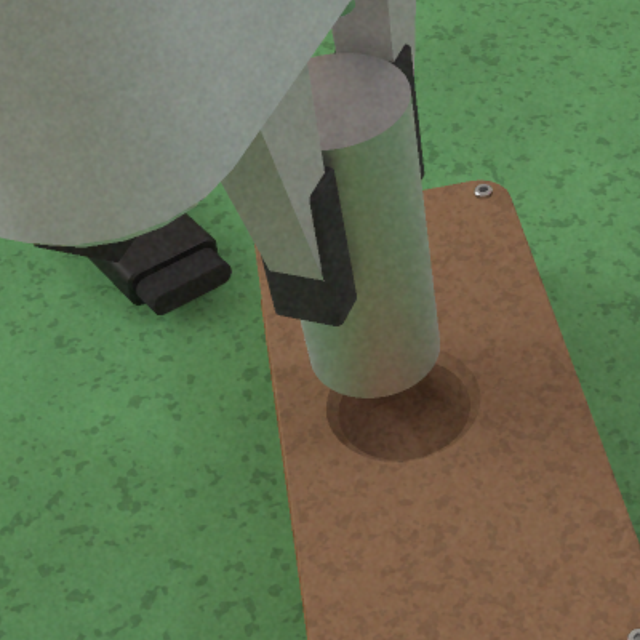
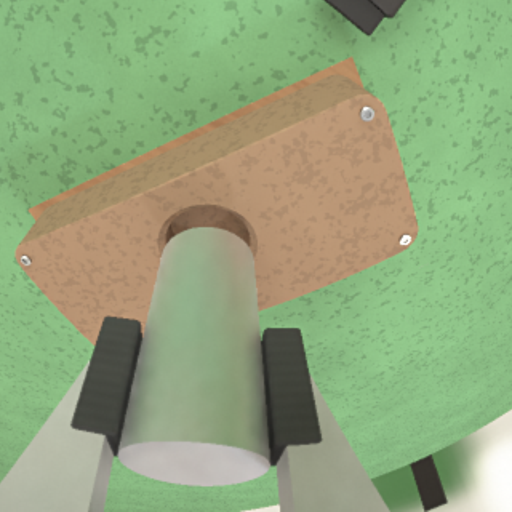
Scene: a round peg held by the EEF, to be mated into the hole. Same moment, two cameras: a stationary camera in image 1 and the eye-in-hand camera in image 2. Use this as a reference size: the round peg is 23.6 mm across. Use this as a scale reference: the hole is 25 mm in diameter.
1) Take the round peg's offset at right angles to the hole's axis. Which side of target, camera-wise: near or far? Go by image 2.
Near.
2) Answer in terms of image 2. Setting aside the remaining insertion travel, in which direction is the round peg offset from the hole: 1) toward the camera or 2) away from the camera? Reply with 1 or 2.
1
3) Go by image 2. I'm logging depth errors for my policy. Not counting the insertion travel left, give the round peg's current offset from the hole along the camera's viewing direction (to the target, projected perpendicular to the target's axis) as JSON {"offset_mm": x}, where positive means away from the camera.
{"offset_mm": -4.1}
